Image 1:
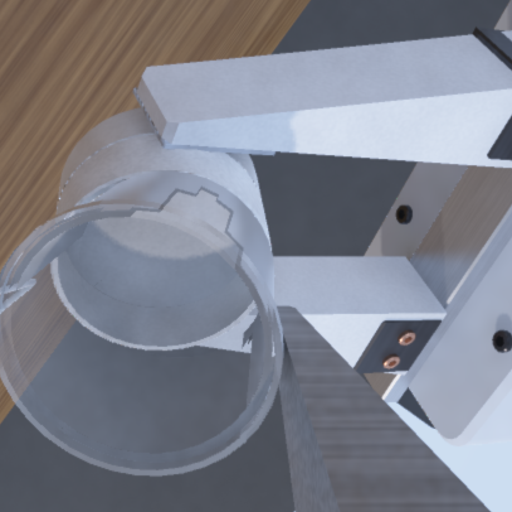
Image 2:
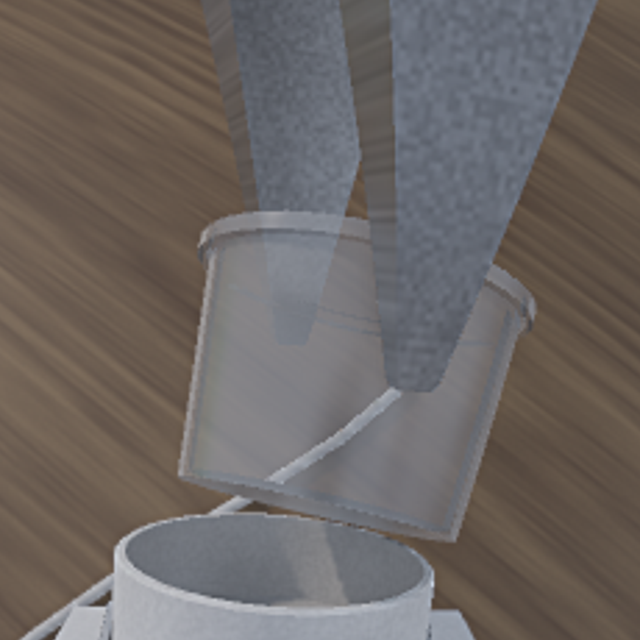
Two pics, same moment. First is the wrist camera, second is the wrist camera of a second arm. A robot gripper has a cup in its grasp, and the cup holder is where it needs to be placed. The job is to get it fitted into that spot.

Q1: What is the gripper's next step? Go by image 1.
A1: Swing the cup's back end 13 degrees to the right and 14 degrees away from the viewer, pivoting on its leading end. Shift the cup 2 mm to the left and 4 mm away from the viewer. Then slide it straight in.

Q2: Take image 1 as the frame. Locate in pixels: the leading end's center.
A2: (172, 269)

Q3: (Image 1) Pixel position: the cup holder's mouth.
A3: (161, 267)

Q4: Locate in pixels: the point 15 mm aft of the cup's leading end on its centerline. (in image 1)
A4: (152, 306)

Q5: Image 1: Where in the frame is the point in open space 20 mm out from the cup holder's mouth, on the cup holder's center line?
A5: (164, 344)

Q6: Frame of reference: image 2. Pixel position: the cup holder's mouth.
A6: (275, 554)

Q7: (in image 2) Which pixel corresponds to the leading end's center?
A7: (316, 509)

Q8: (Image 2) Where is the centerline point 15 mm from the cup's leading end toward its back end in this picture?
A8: (344, 385)

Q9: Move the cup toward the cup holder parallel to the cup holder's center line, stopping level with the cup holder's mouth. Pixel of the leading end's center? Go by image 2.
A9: (312, 558)

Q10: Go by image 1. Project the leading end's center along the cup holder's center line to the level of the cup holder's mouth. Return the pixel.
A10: (171, 248)

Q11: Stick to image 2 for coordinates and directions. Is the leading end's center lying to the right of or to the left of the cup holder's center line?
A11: right

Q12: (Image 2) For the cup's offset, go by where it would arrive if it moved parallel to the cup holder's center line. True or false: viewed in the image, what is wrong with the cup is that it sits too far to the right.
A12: True
